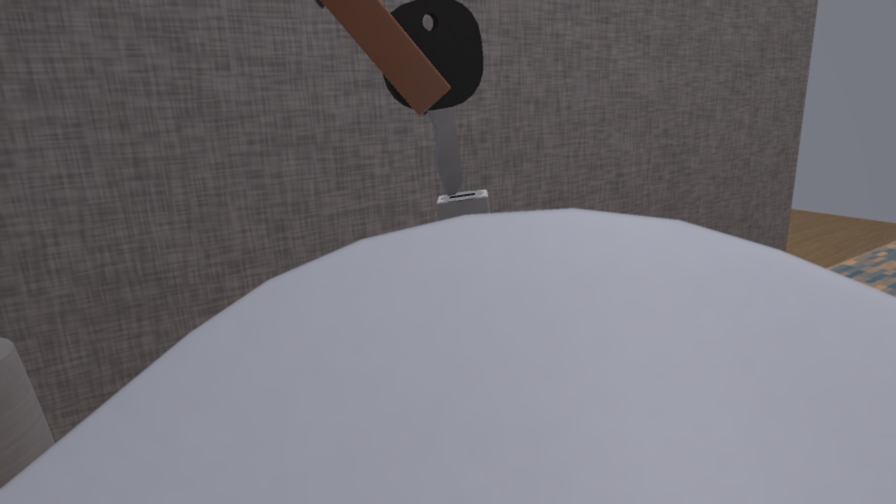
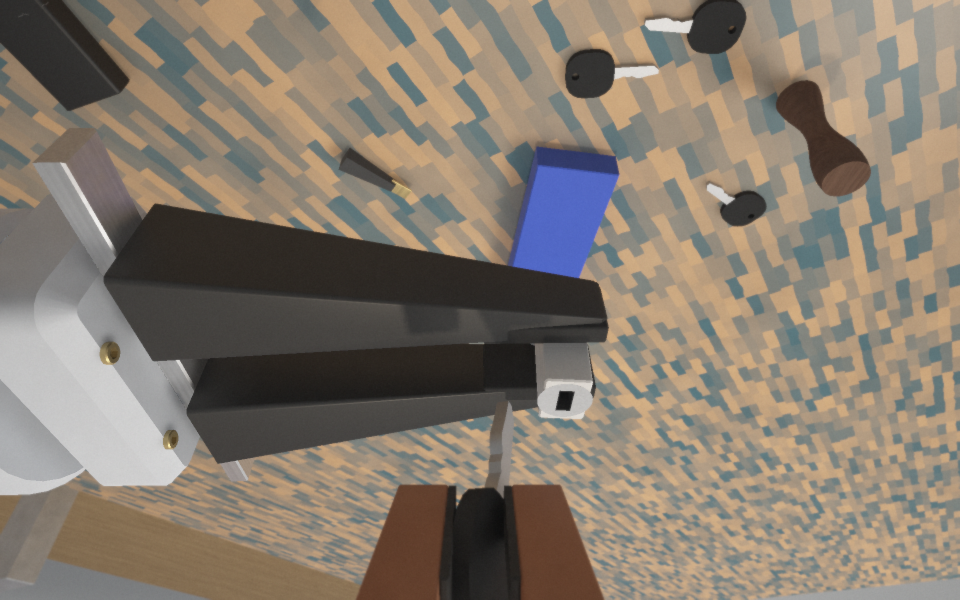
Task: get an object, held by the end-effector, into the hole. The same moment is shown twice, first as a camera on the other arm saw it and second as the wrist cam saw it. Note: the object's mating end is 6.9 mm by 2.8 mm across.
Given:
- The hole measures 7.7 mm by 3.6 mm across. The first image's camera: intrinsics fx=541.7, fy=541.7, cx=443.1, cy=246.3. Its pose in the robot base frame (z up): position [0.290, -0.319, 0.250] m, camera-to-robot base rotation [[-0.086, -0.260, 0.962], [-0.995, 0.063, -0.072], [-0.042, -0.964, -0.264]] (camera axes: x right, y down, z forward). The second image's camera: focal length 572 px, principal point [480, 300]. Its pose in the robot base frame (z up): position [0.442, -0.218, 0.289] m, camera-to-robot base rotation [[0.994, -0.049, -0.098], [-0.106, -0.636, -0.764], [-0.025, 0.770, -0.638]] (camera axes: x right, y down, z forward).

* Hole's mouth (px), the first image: [462, 195]
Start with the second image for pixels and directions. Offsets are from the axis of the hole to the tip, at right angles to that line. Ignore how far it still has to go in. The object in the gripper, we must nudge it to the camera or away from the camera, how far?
Away from the camera, 4 mm.
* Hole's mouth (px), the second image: [564, 400]
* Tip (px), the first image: [450, 194]
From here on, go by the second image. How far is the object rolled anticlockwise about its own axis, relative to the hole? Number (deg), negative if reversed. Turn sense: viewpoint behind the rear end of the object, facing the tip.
+23
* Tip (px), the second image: [504, 404]
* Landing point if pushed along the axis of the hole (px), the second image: [504, 391]
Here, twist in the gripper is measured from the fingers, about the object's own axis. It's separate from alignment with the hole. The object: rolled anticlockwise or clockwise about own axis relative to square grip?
Anticlockwise
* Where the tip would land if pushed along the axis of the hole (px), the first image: [452, 206]
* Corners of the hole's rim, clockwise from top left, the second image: [559, 390], [574, 391], [570, 410], [555, 410]
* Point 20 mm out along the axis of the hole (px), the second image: [572, 479]
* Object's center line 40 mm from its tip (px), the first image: [429, 36]
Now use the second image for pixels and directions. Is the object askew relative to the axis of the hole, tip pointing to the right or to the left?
Right
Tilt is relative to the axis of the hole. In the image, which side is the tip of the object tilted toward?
Right
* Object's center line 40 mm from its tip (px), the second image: [485, 591]
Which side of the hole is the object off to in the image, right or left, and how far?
Left, 14 mm
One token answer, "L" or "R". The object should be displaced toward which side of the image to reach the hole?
R
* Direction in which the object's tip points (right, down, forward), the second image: [0.11, -0.71, 0.70]
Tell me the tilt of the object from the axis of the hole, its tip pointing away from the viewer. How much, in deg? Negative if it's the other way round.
-1
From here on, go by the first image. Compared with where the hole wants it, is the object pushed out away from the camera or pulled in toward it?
Pulled in
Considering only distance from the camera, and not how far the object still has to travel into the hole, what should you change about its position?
Move it farther from the camera
